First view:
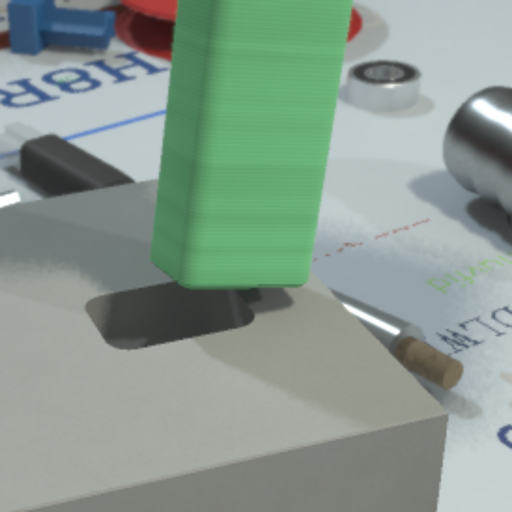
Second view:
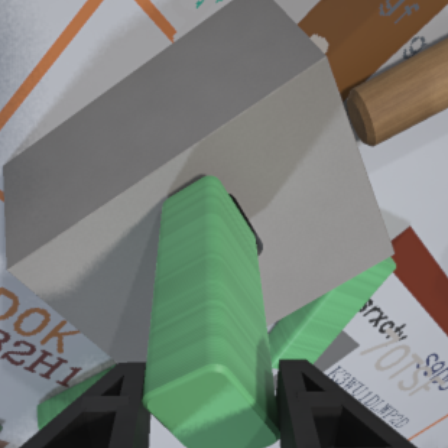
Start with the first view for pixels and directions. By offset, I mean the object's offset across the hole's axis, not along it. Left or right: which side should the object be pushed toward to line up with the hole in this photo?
left
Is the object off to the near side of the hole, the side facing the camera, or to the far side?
far
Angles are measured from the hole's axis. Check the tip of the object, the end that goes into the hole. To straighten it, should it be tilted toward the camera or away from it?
Away from it
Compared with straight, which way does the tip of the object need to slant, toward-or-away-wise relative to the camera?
Away from the camera
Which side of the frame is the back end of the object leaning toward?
Right
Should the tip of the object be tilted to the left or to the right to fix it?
The tip should be tilted to the right.
